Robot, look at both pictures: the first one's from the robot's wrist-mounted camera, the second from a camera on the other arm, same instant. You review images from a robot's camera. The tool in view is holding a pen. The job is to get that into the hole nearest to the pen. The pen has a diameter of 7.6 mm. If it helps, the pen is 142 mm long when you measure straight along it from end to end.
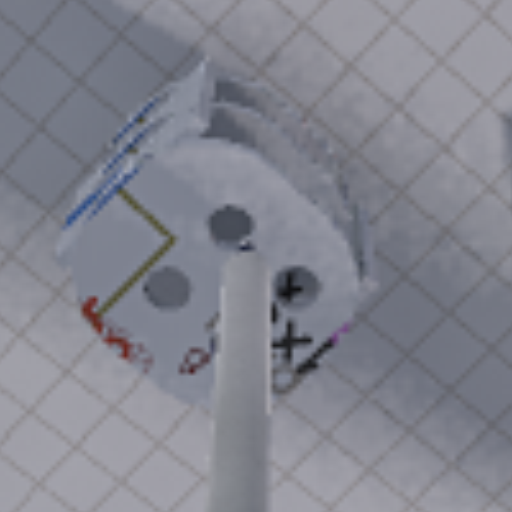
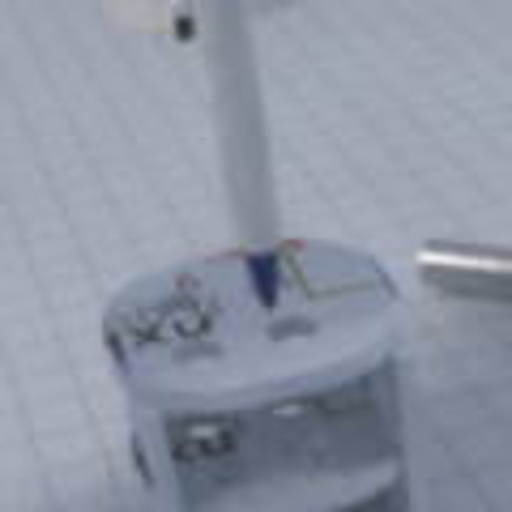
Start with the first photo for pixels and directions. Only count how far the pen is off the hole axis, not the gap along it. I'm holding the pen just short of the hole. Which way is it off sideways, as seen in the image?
Right.

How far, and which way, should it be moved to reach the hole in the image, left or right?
3.0 mm left
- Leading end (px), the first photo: (247, 240)
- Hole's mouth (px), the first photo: (230, 228)
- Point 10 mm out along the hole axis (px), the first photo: (228, 249)
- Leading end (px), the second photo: (273, 325)
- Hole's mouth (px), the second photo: (292, 329)
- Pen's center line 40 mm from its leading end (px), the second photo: (232, 78)
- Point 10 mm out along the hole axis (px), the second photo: (283, 274)
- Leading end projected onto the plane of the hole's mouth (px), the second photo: (275, 337)
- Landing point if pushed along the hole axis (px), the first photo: (248, 236)
